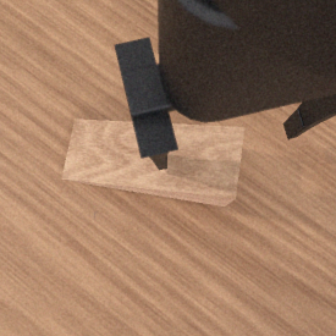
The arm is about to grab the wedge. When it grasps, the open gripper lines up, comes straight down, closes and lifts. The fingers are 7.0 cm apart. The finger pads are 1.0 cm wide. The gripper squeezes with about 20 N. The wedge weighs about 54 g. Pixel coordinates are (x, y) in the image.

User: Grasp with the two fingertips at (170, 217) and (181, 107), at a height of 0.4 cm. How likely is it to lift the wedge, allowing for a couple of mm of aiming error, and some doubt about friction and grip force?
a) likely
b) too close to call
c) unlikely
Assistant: a
